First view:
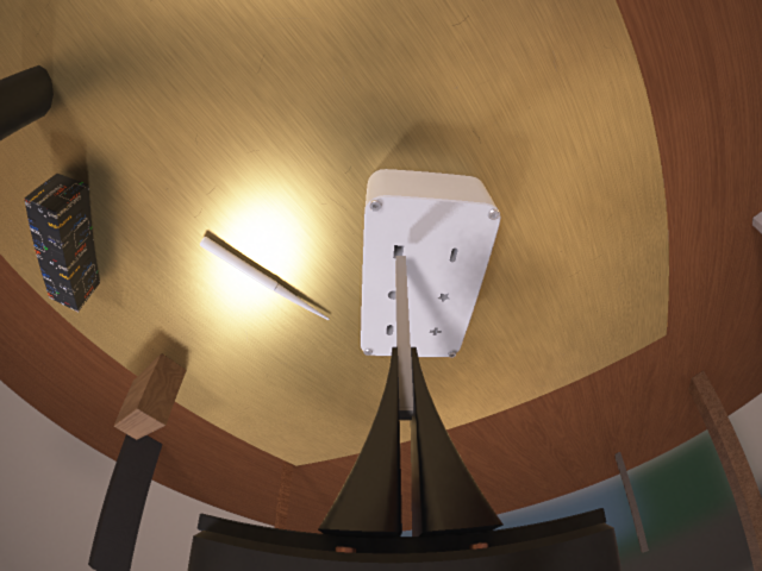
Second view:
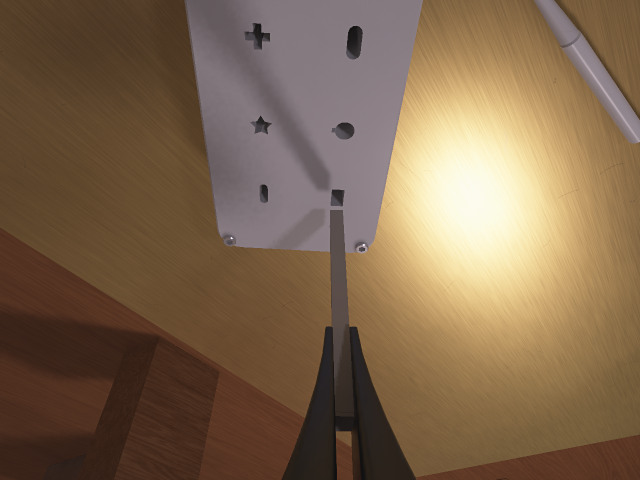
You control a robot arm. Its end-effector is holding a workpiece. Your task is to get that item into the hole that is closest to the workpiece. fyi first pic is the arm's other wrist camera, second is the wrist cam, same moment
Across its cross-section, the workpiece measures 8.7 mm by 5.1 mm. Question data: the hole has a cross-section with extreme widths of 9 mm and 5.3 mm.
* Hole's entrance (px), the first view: (398, 252)
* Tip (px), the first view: (400, 262)
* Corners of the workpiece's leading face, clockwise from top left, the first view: (395, 255), (405, 255), (404, 268), (395, 268)
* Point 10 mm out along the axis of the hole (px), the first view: (399, 263)
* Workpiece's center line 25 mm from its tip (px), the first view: (401, 296)
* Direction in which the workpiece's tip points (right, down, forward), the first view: [0.00, -0.67, 0.74]
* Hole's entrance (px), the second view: (337, 197)
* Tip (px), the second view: (336, 218)
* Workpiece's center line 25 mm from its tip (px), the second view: (337, 261)
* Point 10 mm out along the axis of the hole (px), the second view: (337, 213)
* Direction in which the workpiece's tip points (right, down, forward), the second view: [0.00, -0.67, 0.74]
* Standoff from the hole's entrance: 11.4 mm
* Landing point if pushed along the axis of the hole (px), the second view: (336, 200)
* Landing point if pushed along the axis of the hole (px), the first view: (399, 249)
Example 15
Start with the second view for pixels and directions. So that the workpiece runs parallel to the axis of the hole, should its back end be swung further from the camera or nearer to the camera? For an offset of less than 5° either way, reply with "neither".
neither
